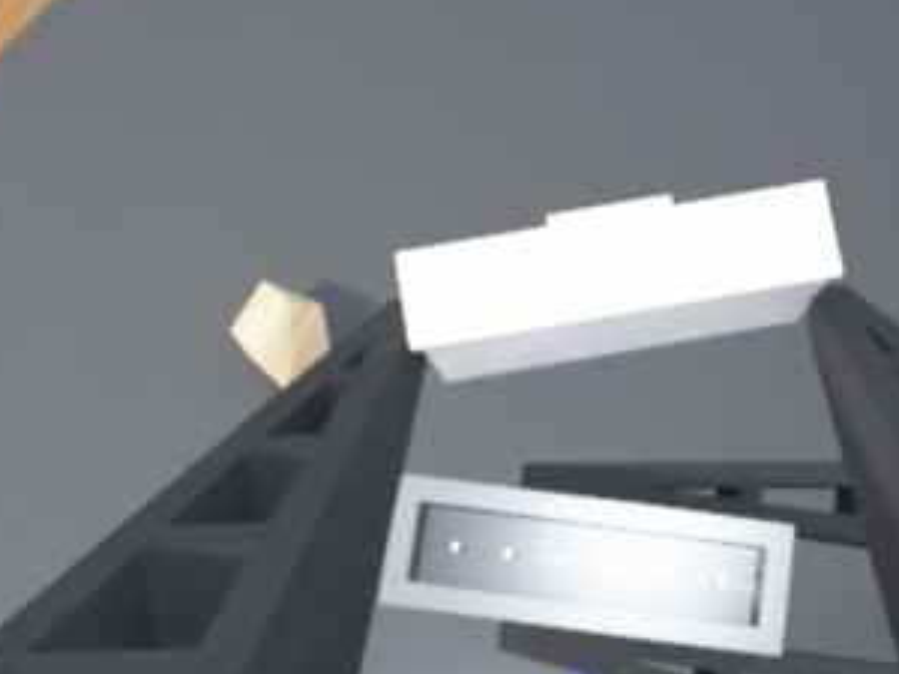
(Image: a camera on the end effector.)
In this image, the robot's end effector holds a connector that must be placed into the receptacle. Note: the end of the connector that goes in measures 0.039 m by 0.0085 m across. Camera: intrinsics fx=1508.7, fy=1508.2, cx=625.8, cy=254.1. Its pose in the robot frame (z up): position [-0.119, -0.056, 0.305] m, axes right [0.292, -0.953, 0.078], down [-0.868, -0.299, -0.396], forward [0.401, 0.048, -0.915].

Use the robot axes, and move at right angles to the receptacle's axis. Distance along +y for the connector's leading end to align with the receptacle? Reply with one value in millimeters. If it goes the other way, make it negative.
-5.3
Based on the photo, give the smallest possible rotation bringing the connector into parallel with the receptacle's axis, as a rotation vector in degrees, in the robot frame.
[0, 0, 0]
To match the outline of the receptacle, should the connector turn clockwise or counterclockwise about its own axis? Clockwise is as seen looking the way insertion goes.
Clockwise
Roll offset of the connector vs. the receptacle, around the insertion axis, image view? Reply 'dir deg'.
ccw 18
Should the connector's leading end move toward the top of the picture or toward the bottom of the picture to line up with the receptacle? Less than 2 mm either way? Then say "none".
Down
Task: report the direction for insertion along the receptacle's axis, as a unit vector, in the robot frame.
[0.20, 0.00, -0.98]
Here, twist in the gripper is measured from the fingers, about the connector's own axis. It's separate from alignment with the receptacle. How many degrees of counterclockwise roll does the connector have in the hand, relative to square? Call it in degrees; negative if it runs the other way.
8
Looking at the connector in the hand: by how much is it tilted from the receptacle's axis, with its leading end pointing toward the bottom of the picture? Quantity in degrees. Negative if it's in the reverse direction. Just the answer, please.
0
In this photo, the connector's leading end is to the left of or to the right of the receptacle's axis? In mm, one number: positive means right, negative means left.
3.0
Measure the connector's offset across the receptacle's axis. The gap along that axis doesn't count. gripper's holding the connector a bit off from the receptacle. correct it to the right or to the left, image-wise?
to the left
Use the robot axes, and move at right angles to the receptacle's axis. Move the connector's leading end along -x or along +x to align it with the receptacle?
-x
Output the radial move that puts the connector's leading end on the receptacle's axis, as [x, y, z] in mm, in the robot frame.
[-26.0, -5.3, -5.3]
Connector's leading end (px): (616, 314)
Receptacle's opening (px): (588, 563)
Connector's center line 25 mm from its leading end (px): (619, 267)
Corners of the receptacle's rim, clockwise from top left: (419, 500), (767, 546), (759, 627), (406, 581)
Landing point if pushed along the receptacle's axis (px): (615, 326)
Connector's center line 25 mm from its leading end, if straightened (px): (619, 267)
